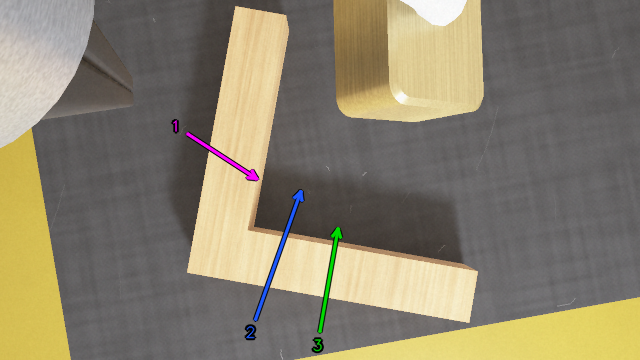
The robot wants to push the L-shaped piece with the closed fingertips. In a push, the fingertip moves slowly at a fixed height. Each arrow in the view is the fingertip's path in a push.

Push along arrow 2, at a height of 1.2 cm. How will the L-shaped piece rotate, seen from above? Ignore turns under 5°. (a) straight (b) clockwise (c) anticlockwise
a
